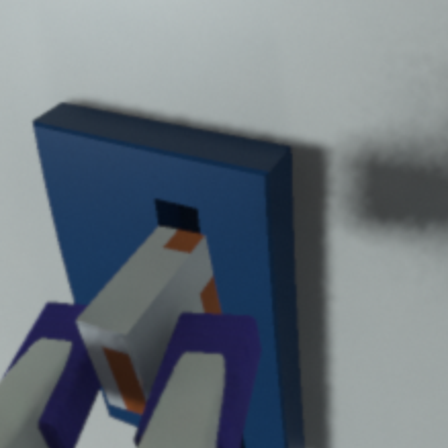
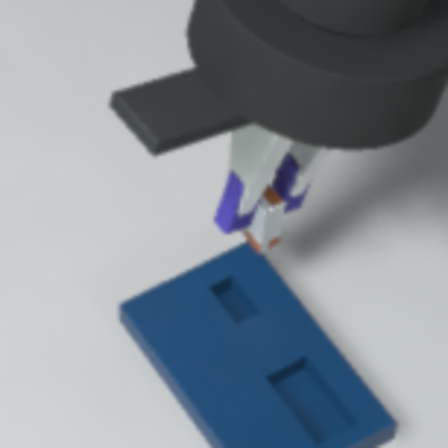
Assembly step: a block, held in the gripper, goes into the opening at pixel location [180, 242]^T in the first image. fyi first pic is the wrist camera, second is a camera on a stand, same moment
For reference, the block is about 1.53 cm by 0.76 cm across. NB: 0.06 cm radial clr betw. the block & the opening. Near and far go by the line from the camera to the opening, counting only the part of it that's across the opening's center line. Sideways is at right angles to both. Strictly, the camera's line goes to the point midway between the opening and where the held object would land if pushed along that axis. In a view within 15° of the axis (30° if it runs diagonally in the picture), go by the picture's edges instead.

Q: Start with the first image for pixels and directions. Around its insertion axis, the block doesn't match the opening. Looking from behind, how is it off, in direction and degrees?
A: Counter-clockwise by 3°
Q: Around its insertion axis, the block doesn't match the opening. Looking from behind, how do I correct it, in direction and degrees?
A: Clockwise by 3°
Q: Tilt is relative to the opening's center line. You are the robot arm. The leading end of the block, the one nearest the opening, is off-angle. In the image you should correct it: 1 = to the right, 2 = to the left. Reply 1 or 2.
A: 1
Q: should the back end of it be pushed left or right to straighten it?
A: left
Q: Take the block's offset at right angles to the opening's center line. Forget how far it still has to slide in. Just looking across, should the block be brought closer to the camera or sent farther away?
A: farther away
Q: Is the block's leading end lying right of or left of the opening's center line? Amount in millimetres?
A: Right, 4 mm
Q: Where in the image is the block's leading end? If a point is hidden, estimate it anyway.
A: (192, 272)
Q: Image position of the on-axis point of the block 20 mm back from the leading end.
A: (121, 366)
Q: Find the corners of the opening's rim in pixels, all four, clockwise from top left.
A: (154, 197), (197, 208), (207, 285), (165, 273)
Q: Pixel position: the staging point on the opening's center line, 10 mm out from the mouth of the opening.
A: (151, 275)
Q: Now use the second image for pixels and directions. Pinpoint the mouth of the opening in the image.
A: (234, 299)
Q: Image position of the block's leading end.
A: (254, 232)
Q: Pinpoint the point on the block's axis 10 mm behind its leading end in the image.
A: (257, 213)
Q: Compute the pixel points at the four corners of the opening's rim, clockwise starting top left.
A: (208, 287), (232, 275), (260, 312), (236, 324)
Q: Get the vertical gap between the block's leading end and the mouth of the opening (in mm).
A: 16 mm
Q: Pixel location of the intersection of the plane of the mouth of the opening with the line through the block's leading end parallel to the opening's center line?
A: (252, 263)
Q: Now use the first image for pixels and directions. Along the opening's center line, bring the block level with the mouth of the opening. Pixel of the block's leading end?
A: (240, 214)
